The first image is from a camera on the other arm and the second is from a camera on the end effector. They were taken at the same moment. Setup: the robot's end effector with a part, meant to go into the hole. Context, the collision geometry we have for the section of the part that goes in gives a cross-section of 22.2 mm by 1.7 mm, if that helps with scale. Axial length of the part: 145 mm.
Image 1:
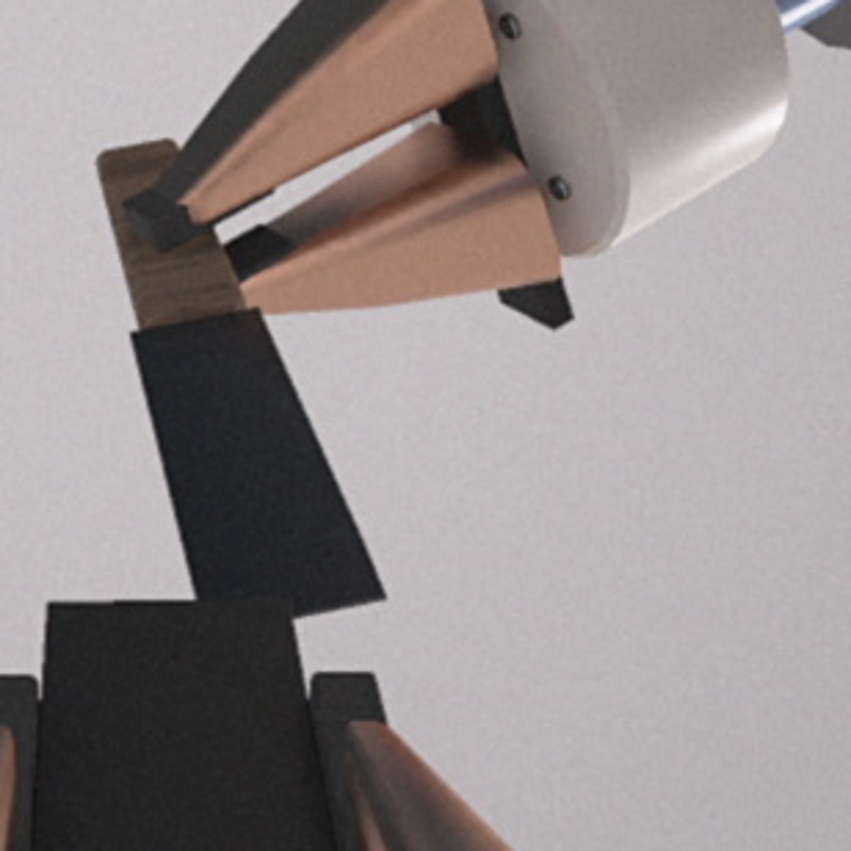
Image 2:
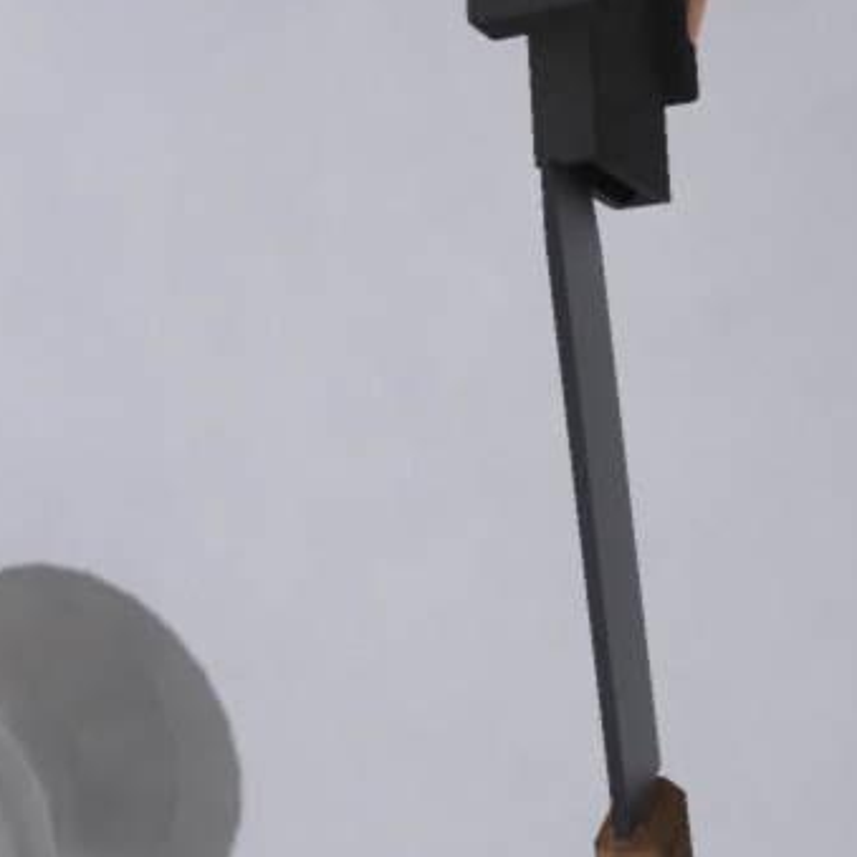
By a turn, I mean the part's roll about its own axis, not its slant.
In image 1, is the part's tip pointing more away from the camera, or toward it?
Toward
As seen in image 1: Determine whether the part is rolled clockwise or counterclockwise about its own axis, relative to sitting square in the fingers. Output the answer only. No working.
Clockwise
